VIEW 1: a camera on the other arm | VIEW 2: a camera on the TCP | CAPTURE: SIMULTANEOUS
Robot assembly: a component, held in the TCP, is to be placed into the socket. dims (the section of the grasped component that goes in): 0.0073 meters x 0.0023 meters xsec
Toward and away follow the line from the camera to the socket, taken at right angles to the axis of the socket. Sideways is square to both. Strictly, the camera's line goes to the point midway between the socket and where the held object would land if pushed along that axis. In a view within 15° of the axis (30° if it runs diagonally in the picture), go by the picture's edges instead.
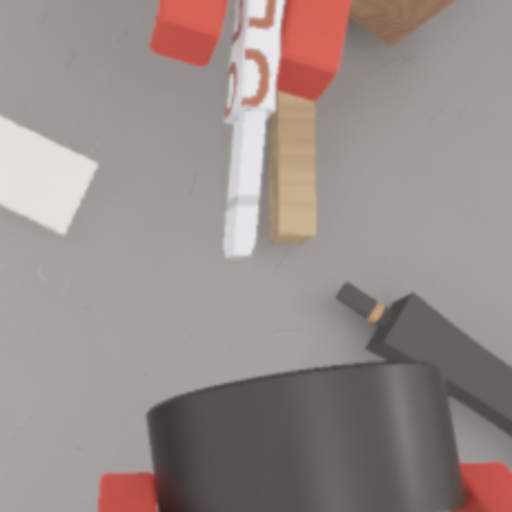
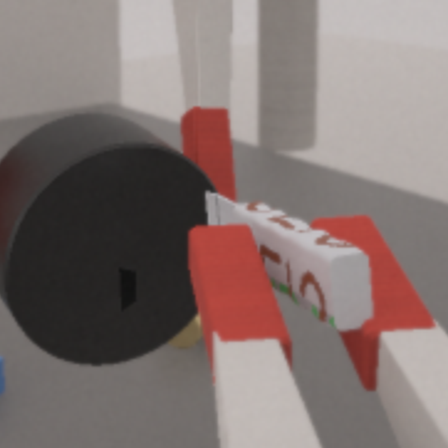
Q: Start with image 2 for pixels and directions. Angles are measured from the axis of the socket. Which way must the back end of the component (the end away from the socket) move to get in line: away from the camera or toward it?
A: Away from the camera
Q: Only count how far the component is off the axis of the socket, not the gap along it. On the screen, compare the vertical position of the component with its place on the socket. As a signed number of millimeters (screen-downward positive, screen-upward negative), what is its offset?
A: -18 mm
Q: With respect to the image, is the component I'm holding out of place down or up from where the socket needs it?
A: up
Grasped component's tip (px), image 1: [236, 256]
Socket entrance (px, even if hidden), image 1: [271, 399]
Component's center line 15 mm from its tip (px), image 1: [246, 135]
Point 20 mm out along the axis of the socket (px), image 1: [251, 266]
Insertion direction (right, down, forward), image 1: [0.13, 0.98, -0.14]
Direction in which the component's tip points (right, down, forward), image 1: [-0.08, 1.00, 0.05]
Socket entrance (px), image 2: [128, 288]
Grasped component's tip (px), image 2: [212, 212]
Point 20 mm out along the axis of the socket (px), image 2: [180, 344]
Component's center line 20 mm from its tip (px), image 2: [258, 238]
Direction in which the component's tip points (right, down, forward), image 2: [-0.17, -0.13, 0.98]
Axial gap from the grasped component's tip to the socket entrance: 16 mm
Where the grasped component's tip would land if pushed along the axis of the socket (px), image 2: [167, 177]
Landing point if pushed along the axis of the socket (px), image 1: [255, 382]
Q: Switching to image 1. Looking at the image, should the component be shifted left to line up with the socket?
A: No
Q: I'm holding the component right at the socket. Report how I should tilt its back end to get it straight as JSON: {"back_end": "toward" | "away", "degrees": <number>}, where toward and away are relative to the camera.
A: {"back_end": "away", "degrees": 9}
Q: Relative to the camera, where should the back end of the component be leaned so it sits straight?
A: Away from the camera
